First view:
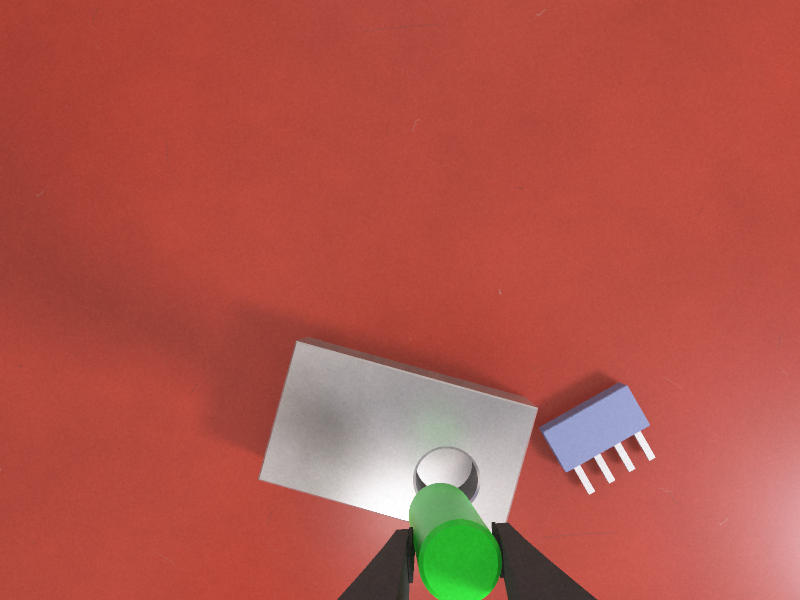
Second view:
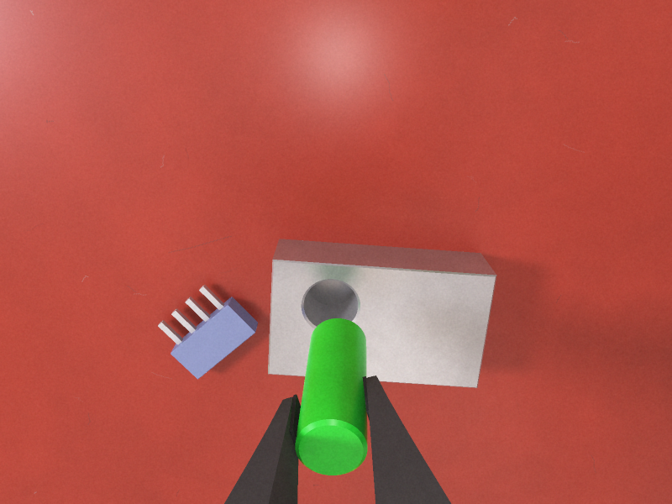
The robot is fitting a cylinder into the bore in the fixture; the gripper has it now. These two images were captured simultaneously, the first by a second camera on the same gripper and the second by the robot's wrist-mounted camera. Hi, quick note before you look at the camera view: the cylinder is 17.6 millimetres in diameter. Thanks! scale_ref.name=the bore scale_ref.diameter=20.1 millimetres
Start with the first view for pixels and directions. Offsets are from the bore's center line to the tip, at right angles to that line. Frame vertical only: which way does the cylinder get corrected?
Toward the top

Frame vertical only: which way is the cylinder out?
Toward the bottom

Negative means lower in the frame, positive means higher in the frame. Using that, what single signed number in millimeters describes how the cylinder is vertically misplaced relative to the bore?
-1.6 mm

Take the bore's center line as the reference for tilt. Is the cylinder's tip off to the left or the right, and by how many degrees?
The left, 3°

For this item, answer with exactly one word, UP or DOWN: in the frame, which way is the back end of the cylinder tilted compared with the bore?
UP

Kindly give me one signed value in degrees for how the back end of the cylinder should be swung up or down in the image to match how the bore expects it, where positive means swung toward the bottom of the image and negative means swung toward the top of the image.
+5°

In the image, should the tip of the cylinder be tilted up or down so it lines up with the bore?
up

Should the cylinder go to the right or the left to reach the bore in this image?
The right
